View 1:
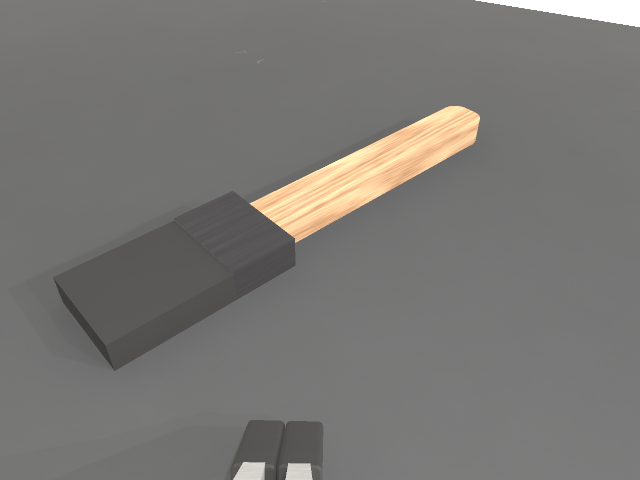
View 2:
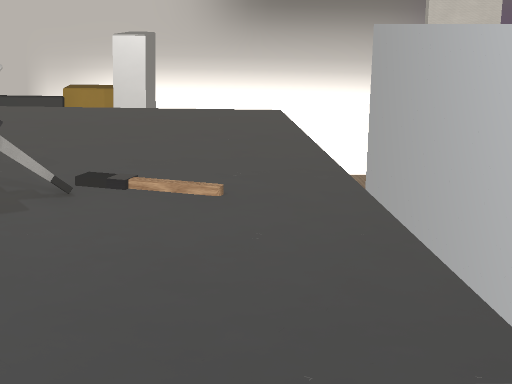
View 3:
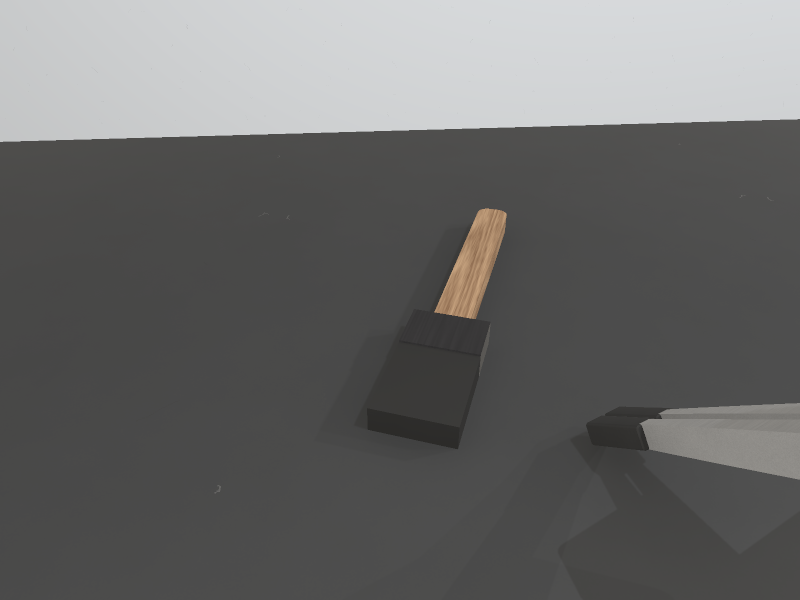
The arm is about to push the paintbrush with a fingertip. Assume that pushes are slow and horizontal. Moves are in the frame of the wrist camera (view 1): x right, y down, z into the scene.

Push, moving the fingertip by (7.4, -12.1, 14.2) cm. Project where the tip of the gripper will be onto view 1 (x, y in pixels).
(448, 101)

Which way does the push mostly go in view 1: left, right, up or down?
up

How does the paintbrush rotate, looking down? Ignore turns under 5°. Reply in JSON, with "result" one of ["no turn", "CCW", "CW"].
{"result": "CCW"}

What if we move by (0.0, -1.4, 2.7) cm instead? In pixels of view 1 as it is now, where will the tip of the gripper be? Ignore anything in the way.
(290, 361)
